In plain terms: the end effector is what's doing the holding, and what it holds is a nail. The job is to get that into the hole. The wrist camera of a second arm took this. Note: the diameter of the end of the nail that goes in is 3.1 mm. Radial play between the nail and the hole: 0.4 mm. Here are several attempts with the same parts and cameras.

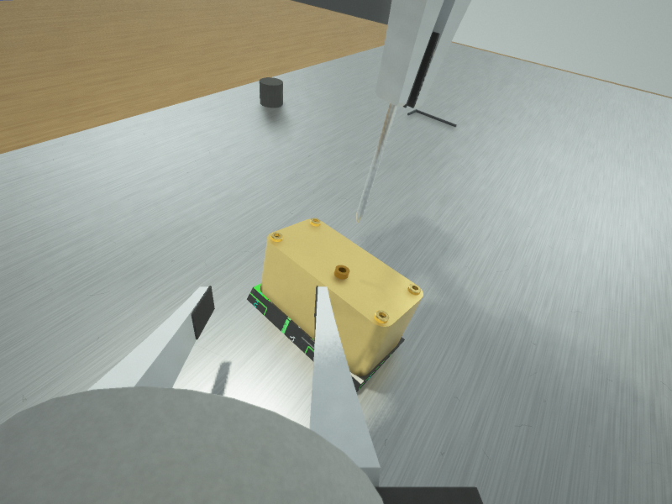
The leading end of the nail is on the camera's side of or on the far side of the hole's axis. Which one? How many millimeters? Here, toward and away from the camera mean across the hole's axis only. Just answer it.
0 mm
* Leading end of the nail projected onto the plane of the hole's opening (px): x=342, y=269
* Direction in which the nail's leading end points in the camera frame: [-0.21, 0.78, 0.58]

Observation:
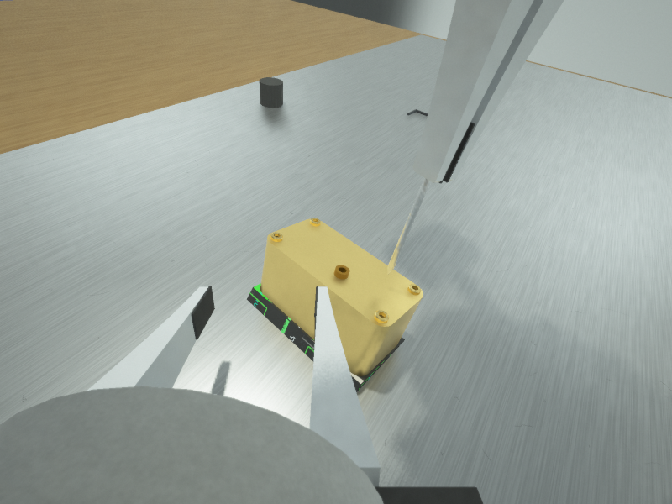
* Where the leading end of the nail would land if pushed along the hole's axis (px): x=384, y=281
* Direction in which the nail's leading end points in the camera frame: [-0.22, 0.78, 0.58]

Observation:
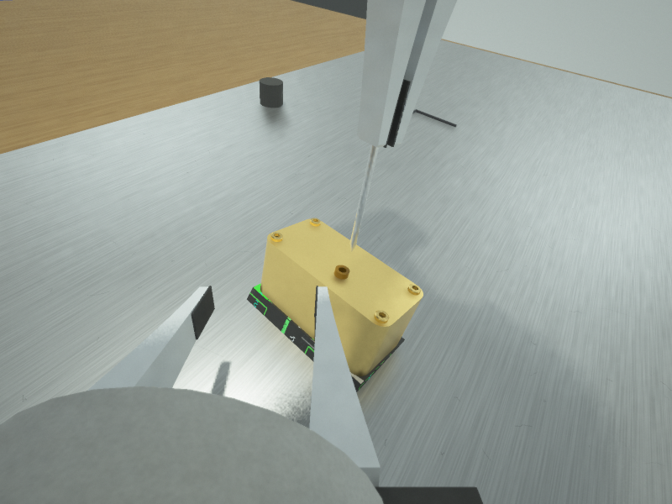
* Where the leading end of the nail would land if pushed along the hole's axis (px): x=345, y=270
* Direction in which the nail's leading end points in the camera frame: [-0.15, 0.81, 0.57]
